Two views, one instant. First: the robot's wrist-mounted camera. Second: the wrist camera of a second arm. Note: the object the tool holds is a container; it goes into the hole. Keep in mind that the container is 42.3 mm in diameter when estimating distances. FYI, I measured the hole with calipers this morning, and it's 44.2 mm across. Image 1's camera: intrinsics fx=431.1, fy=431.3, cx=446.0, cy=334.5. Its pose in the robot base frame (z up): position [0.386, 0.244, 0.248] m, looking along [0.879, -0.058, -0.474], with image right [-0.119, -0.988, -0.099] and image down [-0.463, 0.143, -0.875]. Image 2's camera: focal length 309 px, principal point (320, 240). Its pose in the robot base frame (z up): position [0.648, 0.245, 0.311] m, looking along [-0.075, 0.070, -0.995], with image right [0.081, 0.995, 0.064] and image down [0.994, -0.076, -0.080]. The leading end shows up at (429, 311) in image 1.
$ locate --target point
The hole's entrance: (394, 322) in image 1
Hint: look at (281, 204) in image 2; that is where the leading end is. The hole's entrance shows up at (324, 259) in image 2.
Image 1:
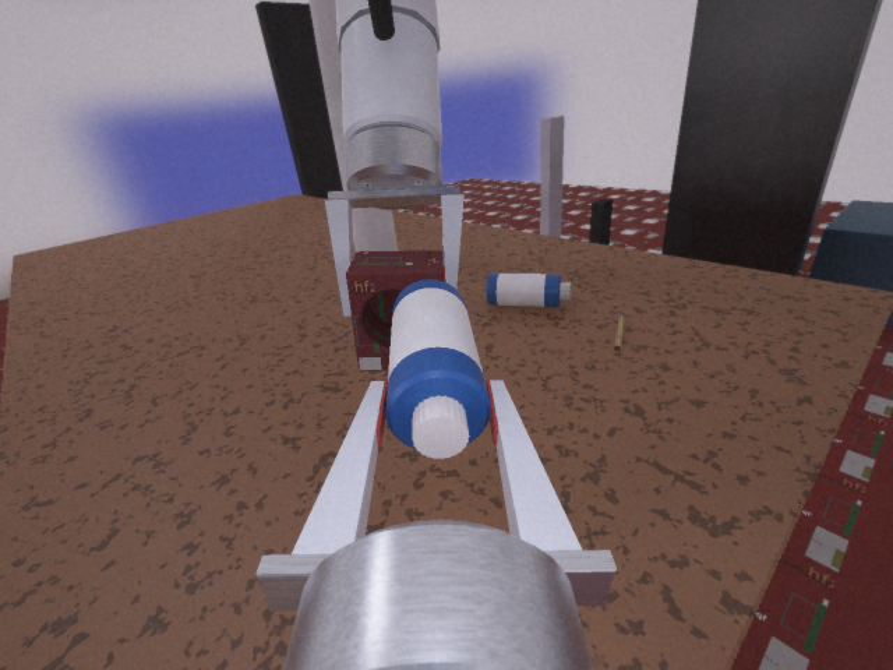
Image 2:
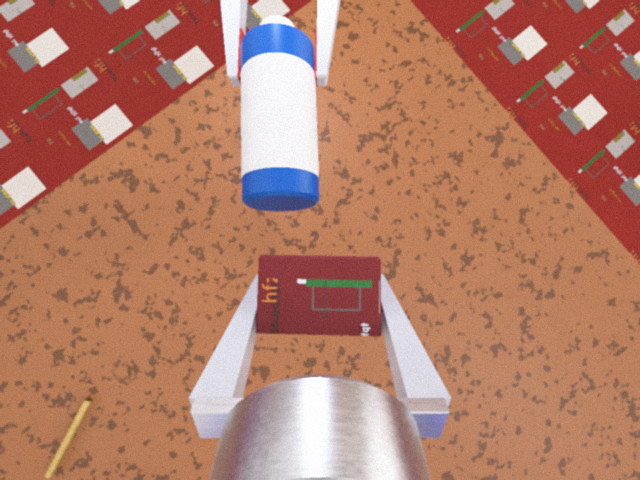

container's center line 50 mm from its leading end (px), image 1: (433, 358)
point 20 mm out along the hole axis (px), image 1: (392, 337)
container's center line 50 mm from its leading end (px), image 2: (279, 118)
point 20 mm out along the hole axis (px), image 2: (325, 226)
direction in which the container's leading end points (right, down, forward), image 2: [0.04, 0.99, -0.11]
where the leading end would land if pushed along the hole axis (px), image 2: (279, 256)
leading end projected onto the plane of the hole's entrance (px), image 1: (430, 291)

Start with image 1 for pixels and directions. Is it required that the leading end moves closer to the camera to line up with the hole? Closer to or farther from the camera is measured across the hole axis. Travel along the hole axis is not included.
no

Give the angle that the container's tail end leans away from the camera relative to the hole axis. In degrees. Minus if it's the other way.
-0.8

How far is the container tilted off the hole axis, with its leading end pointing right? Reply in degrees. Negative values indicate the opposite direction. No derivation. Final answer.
-3.0

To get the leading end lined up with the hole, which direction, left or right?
left

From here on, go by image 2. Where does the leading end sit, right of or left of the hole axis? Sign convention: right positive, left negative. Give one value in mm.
-26
